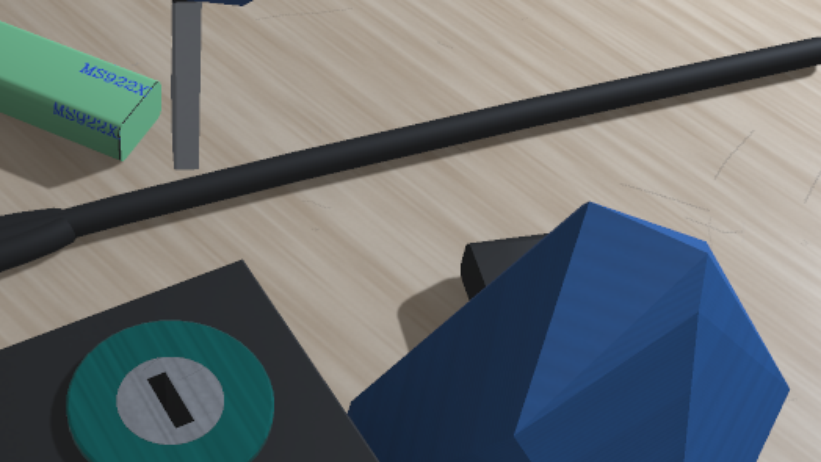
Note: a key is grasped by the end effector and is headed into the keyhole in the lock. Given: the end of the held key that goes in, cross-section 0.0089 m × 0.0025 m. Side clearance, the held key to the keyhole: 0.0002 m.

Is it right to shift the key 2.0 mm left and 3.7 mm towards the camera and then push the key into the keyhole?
No. Turn the key 22° counterclockwise, as seen from its upper end. Then make that move, and slide it straight in.
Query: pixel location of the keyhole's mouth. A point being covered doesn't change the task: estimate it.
[170, 399]
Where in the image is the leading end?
[184, 160]
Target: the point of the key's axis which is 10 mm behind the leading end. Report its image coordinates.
[184, 93]
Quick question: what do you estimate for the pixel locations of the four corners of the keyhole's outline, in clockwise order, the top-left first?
[146, 379], [165, 371], [194, 421], [175, 428]
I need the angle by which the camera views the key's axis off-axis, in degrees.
45
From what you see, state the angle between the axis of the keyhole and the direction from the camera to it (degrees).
35
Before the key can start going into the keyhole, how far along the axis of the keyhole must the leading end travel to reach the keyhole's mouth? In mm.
41.9 mm
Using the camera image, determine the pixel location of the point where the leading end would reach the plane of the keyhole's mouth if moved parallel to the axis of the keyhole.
[184, 378]
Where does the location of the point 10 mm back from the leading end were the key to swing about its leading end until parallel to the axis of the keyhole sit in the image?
[184, 92]
